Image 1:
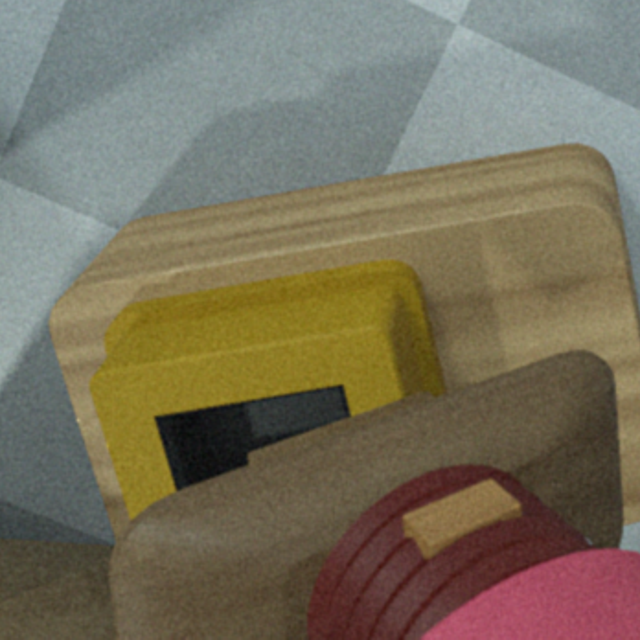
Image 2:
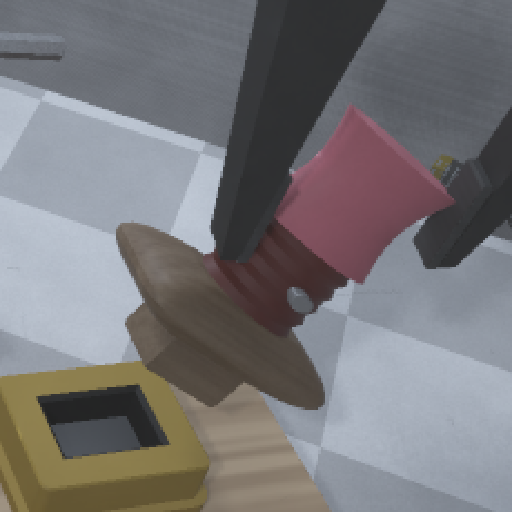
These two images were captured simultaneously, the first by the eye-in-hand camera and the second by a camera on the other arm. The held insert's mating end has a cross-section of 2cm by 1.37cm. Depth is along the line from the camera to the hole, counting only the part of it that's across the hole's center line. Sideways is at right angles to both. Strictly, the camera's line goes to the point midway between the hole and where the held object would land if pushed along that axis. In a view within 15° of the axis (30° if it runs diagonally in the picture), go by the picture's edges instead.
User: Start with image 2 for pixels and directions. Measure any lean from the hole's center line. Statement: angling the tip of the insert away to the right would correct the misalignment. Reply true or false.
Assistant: true
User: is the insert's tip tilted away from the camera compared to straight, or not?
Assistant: no
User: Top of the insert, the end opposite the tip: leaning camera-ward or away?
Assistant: Away
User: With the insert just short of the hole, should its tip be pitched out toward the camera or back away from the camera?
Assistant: Back away from the camera
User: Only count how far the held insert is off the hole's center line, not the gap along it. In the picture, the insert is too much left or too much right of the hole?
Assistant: Too much right
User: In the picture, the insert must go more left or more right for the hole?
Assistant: More left
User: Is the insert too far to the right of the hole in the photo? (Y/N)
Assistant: Y
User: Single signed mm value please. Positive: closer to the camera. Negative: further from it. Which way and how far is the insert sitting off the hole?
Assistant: -10
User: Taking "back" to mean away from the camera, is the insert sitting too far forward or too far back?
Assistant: too far back
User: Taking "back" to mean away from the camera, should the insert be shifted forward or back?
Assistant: forward
